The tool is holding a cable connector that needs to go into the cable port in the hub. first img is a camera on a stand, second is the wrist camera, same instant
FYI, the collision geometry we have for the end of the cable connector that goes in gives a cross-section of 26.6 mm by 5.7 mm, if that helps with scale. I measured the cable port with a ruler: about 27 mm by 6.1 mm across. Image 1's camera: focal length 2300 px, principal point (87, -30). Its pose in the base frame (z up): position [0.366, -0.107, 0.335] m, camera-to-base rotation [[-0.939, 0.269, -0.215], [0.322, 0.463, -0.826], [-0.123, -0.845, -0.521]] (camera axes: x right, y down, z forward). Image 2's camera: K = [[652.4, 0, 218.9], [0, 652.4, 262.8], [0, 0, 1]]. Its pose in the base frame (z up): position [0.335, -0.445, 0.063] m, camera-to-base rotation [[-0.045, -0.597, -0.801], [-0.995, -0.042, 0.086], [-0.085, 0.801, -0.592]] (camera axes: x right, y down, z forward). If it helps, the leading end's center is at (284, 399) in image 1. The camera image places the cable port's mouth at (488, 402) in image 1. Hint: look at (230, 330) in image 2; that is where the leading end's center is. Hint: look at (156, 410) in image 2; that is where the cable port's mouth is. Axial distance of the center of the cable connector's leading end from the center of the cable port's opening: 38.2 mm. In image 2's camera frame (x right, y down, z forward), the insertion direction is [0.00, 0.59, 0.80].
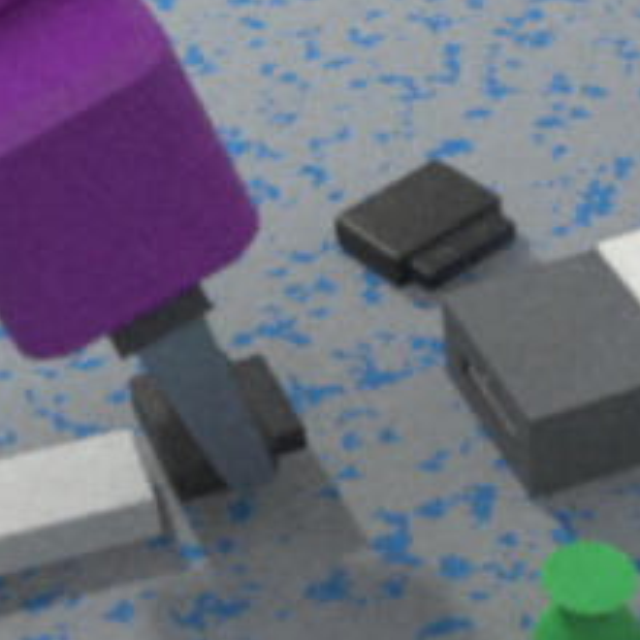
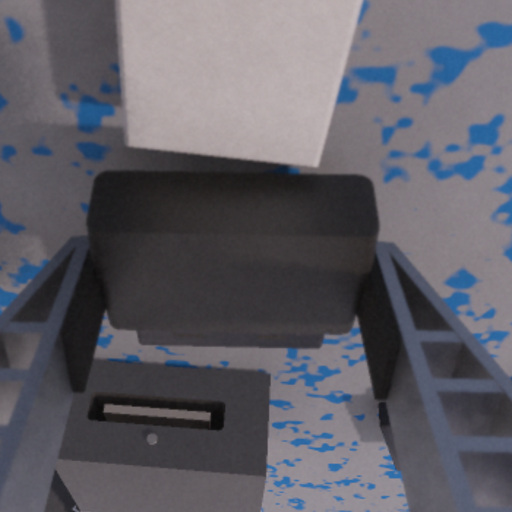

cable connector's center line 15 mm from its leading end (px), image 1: (214, 420)
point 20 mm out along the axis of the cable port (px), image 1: (396, 430)
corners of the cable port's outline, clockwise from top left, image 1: (460, 349), (517, 433), (518, 457), (461, 372)
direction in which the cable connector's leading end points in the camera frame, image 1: [0.95, -0.25, 0.18]
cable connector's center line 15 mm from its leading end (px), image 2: (231, 271)
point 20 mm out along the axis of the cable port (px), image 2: (147, 363)
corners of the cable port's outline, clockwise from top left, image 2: (92, 391), (225, 401), (223, 430), (86, 419)
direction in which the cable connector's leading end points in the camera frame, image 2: [0.00, 0.59, 0.80]
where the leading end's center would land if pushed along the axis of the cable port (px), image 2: (228, 431)
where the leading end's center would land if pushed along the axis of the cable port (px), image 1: (458, 346)

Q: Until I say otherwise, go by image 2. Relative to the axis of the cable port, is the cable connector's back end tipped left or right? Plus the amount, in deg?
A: 0 degrees

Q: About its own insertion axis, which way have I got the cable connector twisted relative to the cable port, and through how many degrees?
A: Counterclockwise, through 3 degrees.

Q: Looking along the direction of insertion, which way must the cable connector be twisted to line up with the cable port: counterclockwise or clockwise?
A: clockwise

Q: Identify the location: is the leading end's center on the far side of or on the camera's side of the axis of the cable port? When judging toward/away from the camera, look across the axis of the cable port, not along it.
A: camera's side

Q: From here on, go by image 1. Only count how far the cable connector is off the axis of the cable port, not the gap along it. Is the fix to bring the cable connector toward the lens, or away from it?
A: Toward the lens, 8.2 mm.

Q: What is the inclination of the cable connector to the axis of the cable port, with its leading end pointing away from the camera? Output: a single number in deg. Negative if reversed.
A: 0
